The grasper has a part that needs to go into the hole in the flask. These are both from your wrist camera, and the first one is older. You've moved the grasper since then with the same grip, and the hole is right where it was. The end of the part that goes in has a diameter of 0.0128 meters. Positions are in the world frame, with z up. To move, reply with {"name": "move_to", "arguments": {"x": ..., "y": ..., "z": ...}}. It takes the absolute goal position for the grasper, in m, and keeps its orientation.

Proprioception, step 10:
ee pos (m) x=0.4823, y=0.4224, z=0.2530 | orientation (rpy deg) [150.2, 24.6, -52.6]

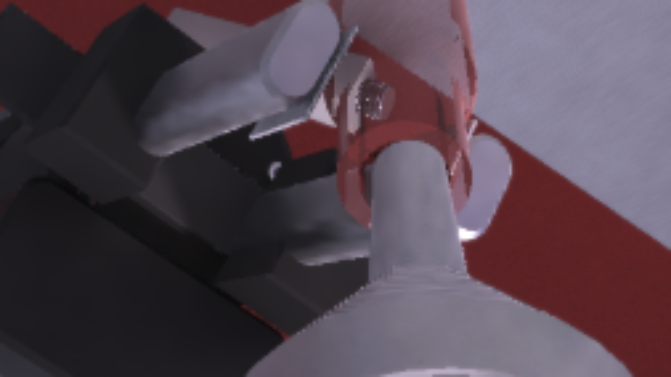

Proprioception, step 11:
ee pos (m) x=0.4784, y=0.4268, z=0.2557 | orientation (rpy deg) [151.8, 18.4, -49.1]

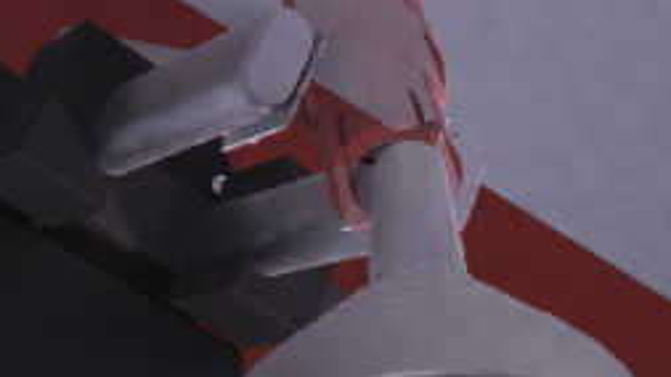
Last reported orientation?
[151.8, 18.4, -49.1]
